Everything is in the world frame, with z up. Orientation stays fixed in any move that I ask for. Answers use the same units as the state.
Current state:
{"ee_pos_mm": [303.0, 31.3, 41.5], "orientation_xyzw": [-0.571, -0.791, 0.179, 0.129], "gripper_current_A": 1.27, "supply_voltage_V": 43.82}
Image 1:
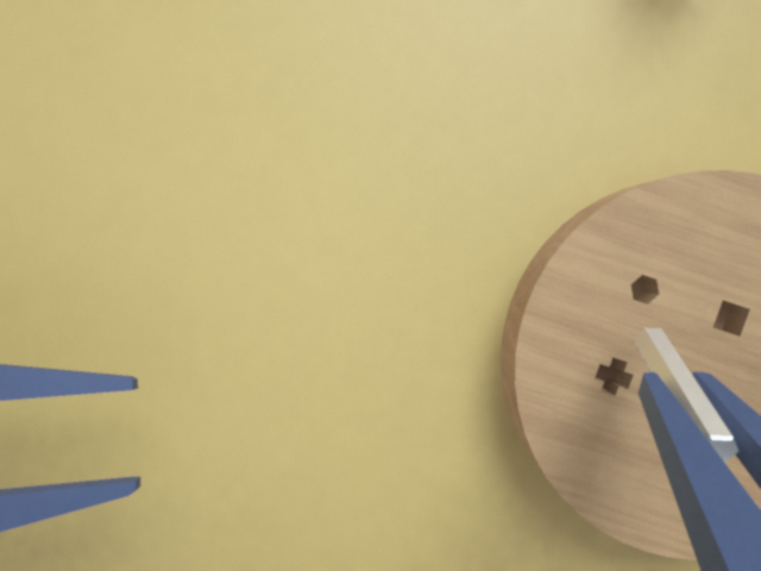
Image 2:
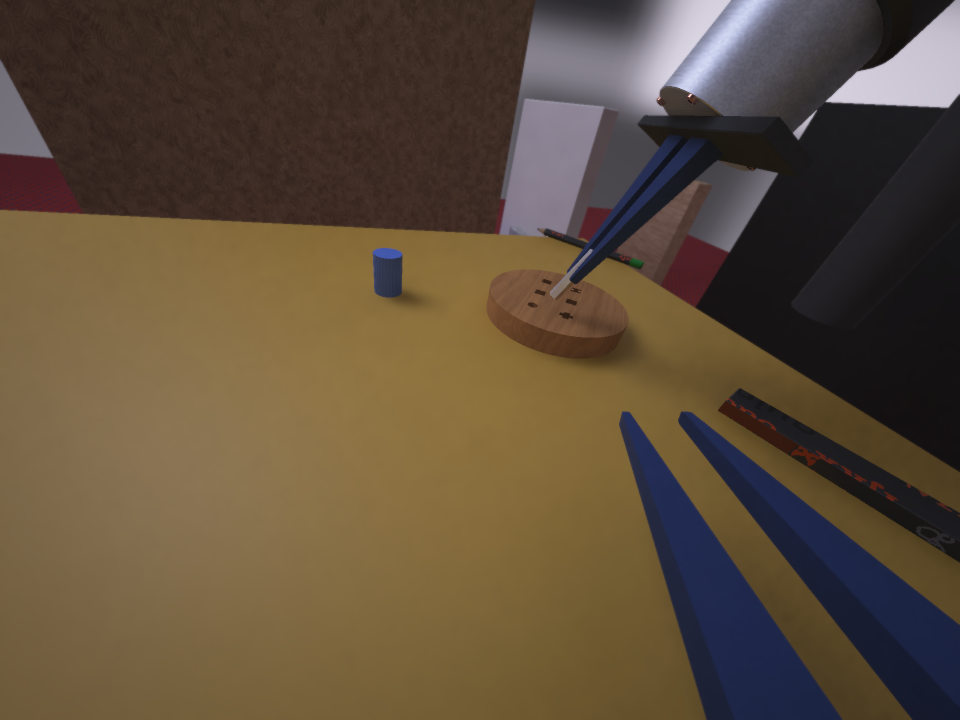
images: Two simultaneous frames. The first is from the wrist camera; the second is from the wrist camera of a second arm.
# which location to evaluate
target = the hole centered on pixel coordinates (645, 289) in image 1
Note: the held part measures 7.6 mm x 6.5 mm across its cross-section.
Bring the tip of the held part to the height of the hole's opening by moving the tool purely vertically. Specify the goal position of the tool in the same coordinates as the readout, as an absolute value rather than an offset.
[303.0, 31.3, 31.2]

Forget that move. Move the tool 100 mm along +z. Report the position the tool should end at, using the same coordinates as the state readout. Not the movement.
[303.0, 31.3, 141.5]
